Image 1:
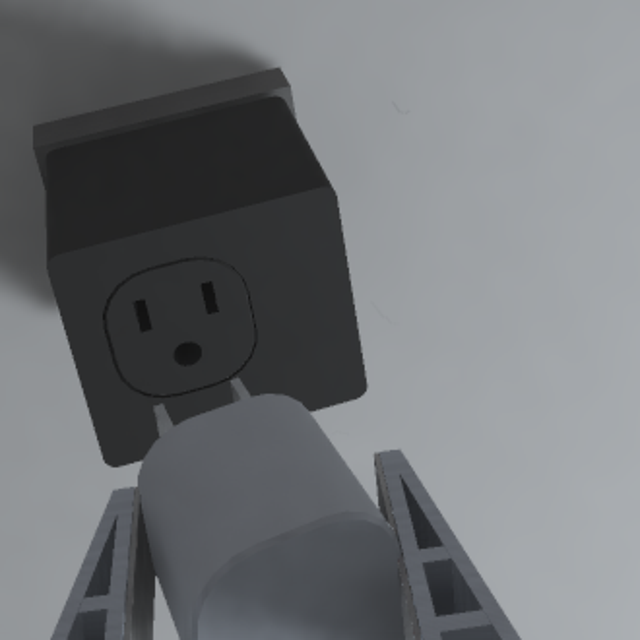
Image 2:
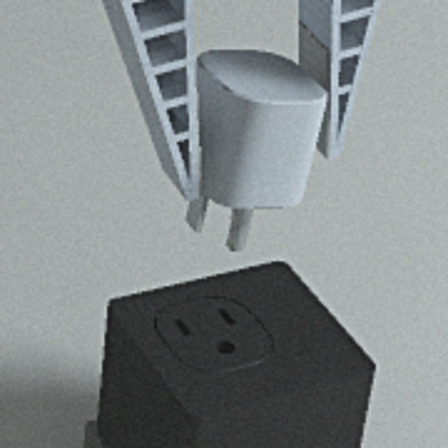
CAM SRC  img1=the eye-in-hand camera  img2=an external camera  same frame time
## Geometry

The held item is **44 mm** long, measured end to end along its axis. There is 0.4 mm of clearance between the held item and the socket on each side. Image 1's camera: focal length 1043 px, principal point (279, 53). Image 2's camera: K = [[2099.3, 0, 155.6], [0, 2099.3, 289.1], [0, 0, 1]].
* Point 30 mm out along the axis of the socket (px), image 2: (226, 238)
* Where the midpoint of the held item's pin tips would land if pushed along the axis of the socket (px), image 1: (180, 324)
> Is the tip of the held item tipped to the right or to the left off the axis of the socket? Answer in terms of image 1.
Left
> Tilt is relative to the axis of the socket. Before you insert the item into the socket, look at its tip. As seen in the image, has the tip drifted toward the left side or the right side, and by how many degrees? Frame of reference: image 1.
The left side, 10 degrees
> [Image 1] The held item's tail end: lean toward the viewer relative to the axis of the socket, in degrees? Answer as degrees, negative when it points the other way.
+6
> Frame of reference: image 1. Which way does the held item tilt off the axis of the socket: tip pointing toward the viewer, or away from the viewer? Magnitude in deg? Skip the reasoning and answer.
6° away
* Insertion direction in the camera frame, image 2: [-0.09, 0.80, 0.60]
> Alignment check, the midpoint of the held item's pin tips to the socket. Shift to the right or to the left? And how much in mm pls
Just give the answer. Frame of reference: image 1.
0 mm
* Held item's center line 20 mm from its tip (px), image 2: (241, 164)
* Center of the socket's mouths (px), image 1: (181, 329)
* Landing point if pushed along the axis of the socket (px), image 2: (212, 331)
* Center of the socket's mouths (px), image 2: (213, 333)
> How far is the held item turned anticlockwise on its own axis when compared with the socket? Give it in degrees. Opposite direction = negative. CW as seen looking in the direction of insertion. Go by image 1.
-3
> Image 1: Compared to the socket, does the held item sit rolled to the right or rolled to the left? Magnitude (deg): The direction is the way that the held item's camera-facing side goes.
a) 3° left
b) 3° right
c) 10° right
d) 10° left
b
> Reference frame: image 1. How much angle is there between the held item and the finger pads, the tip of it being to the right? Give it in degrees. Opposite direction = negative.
-17
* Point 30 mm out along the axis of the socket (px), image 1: (205, 440)
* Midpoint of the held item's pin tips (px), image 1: (204, 434)
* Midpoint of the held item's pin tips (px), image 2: (224, 236)
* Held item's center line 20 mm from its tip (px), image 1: (244, 512)
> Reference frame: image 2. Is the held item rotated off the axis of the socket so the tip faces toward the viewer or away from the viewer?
Toward
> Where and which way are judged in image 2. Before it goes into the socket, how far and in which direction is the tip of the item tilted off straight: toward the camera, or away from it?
10° toward the camera
